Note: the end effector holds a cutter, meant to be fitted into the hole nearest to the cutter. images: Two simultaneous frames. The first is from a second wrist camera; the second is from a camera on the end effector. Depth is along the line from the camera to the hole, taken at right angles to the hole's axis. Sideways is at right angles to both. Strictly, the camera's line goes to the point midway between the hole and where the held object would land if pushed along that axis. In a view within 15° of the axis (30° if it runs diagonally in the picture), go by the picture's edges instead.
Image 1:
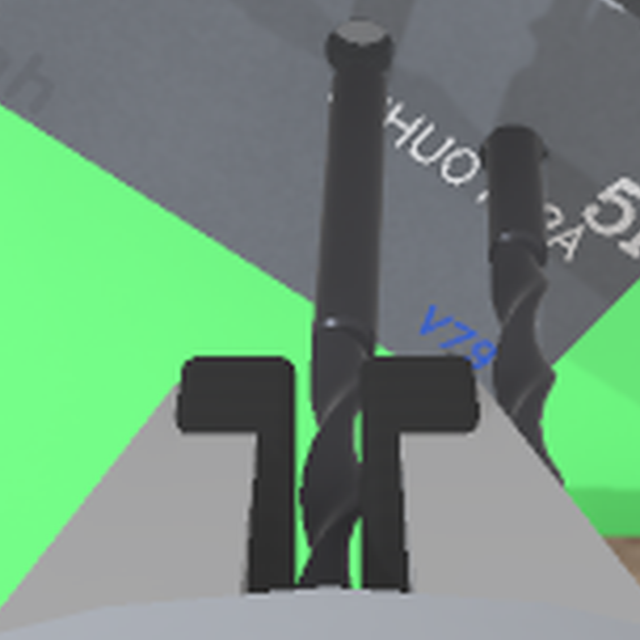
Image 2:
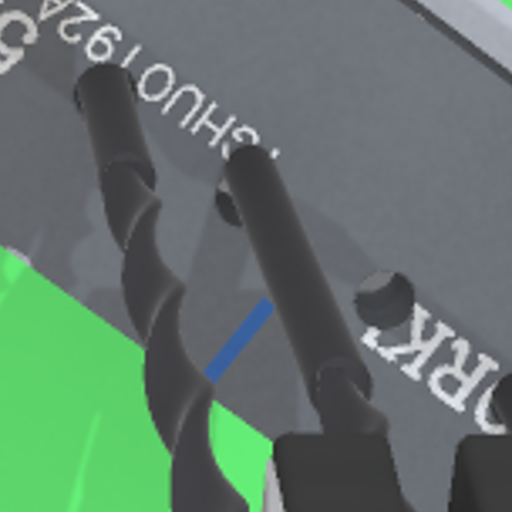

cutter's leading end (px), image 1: (359, 85)
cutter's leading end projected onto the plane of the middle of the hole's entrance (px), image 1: (359, 83)
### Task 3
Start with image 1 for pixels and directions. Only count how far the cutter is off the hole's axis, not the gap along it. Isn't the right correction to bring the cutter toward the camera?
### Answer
Yes
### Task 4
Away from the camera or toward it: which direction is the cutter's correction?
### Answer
Toward the camera.
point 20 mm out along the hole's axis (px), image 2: (307, 364)
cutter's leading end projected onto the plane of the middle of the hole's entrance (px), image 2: (248, 166)
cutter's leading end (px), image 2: (249, 168)
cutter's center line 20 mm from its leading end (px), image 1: (349, 262)
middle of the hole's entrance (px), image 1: (359, 51)
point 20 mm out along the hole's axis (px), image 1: (349, 215)
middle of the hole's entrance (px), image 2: (247, 199)
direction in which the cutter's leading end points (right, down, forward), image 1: [0.01, -0.50, 0.87]
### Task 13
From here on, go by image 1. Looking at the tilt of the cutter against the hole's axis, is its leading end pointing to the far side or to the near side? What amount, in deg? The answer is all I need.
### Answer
2 deg to the near side
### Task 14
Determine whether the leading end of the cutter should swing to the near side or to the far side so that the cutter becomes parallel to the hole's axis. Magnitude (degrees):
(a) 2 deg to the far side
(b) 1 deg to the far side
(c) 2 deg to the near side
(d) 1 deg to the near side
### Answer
a
